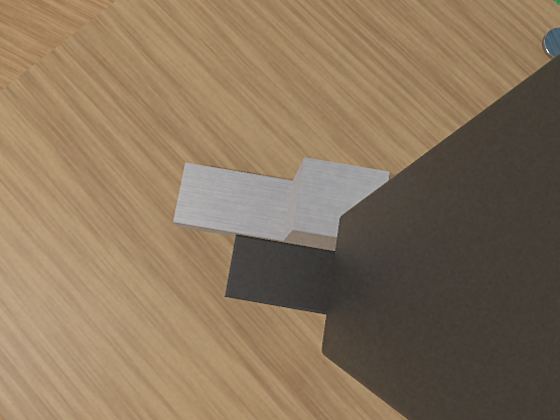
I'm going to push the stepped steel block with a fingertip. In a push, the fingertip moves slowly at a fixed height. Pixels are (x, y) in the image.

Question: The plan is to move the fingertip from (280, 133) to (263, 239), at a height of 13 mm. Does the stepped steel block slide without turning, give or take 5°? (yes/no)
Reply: no
